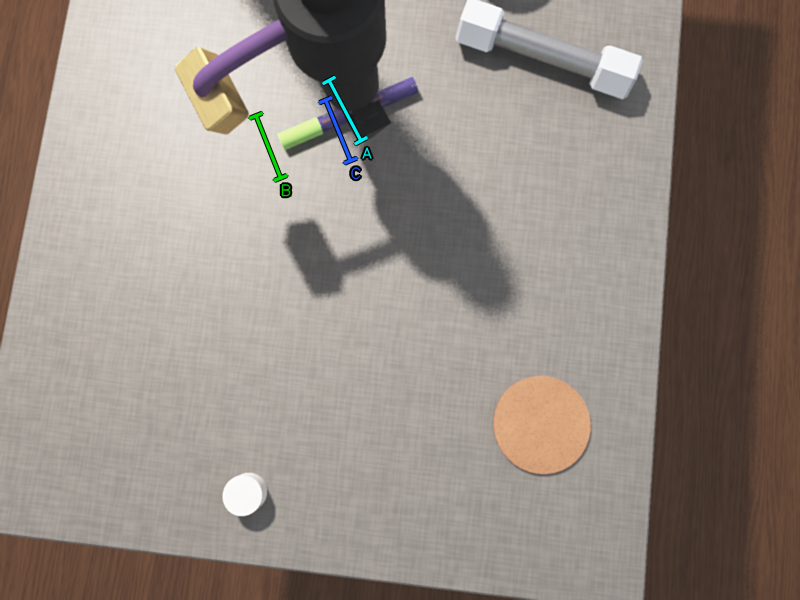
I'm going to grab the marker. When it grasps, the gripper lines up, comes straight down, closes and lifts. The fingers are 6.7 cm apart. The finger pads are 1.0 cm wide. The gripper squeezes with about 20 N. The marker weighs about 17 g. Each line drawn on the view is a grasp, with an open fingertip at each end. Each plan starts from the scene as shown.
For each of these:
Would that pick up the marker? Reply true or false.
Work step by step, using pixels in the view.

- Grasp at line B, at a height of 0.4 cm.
Open fingertips: (255, 115) and (280, 177)
Way in: clear.
Between the pads: nothing. They close 0.8 cm to the side of it.
Answer: false

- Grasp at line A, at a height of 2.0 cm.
Open fingertips: (329, 80) and (361, 140)
Way in: clear.
Between the pads: nothing. They close 0.4 cm short of it.
Answer: false
